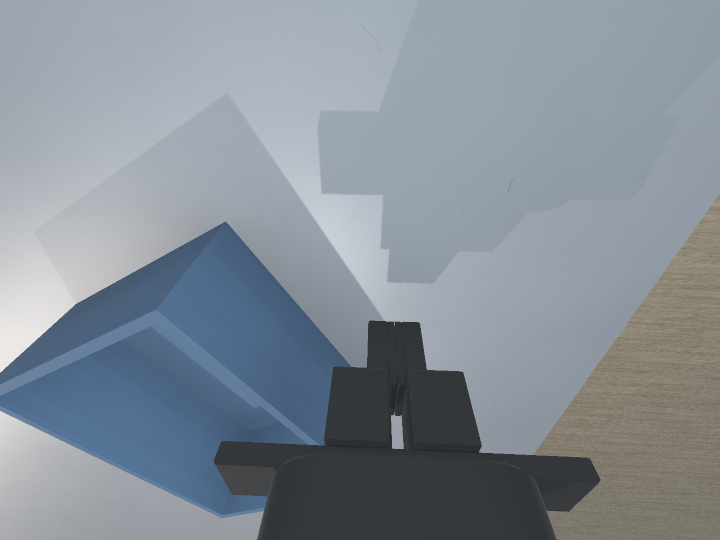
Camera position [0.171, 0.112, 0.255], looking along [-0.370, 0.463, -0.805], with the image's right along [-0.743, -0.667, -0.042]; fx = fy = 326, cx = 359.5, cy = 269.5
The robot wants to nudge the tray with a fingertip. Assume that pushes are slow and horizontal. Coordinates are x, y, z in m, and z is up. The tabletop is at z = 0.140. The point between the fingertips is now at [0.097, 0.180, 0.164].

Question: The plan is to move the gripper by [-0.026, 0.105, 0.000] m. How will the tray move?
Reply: It slides, and turns clockwise by about 40° (seen from above).

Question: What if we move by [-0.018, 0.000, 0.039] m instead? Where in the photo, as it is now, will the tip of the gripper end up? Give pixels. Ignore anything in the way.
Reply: [436, 454]

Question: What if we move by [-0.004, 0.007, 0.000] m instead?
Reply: [387, 349]

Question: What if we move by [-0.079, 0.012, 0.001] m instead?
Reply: [485, 424]
